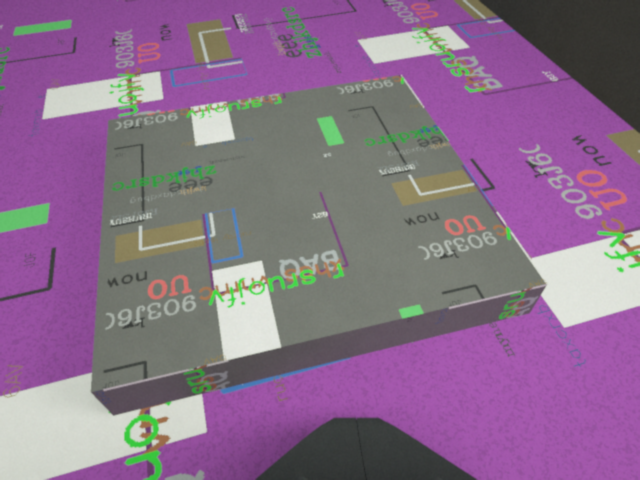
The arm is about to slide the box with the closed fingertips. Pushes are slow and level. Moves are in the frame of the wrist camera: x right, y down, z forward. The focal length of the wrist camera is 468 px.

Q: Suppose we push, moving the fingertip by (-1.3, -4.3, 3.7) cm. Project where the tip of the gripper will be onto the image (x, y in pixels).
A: (320, 291)

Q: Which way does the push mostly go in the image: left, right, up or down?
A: up

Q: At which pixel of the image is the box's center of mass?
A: (292, 204)

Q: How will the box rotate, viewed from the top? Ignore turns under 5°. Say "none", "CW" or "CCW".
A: none
